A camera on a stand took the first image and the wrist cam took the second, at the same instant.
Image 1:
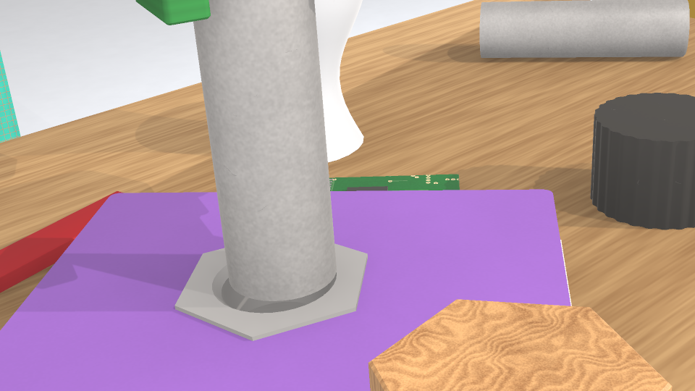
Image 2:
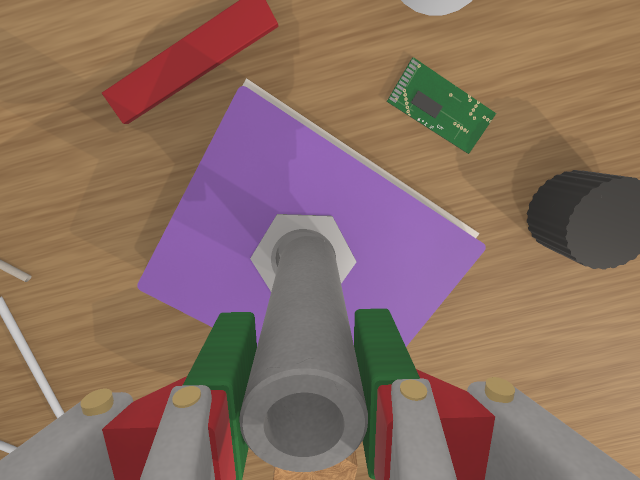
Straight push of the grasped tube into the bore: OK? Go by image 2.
No. Shift the grasped tube 2.1 mm to the left and 0.7 mm toward the viewer. Then slide it straight in.
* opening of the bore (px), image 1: (274, 278)
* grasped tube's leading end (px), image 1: (282, 272)
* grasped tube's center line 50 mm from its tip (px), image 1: (261, 78)
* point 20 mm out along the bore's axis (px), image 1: (265, 206)
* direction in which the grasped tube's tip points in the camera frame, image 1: [0.06, 0.91, 0.41]
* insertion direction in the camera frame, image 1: [0.07, 0.90, 0.43]
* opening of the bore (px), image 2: (303, 260)
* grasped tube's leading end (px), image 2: (307, 263)
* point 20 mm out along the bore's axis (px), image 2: (302, 277)
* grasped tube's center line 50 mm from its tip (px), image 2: (306, 317)
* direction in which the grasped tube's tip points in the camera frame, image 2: [-0.03, -0.29, 0.96]
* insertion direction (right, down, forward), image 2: [-0.02, -0.30, 0.95]
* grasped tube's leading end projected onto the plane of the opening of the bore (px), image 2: (308, 261)
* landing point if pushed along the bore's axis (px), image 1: (283, 277)
